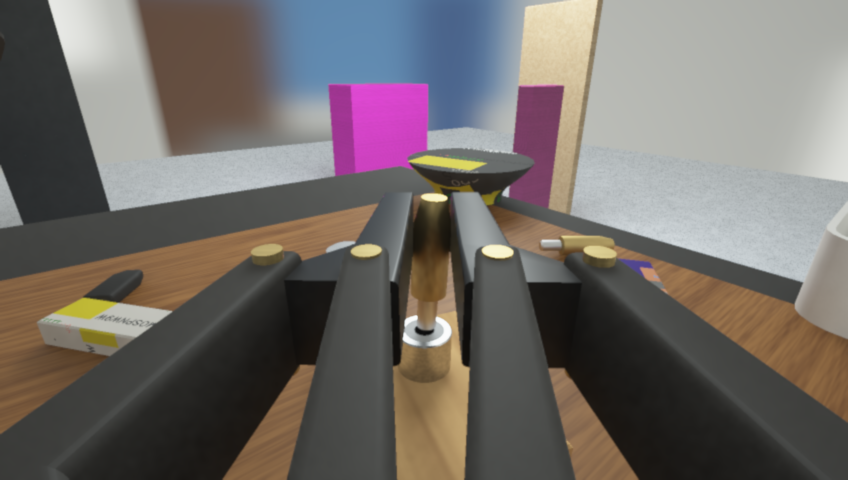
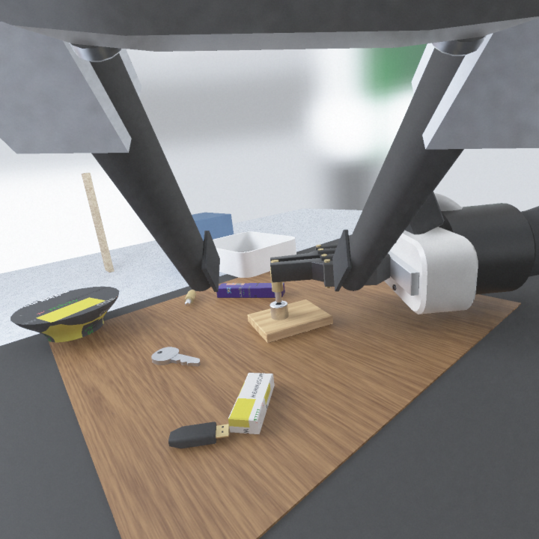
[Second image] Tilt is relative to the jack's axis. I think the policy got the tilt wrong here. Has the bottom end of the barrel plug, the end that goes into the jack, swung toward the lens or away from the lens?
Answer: toward

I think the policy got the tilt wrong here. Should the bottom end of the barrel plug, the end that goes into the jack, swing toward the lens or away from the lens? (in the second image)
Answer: away

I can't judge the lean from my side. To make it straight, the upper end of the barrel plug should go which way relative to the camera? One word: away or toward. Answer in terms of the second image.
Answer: toward
